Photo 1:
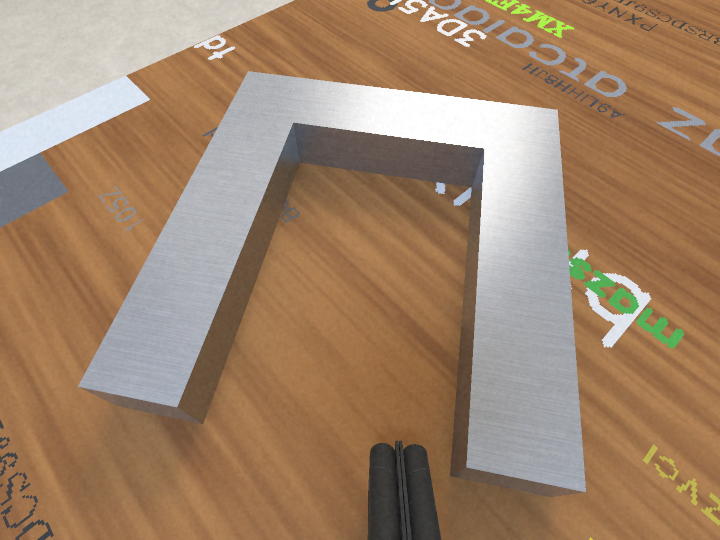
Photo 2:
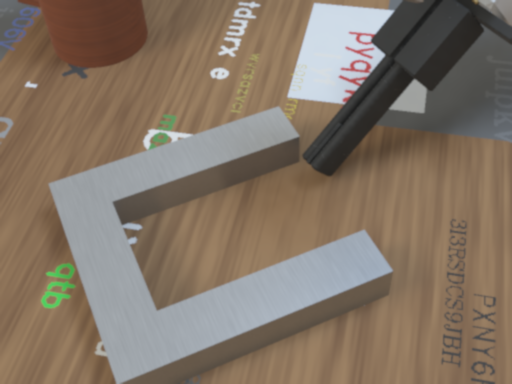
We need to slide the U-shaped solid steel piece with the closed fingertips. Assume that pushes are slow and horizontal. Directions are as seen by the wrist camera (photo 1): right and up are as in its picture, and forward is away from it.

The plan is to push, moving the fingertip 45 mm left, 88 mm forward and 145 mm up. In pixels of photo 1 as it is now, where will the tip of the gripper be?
(287, 82)

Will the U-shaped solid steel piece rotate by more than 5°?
Yes.
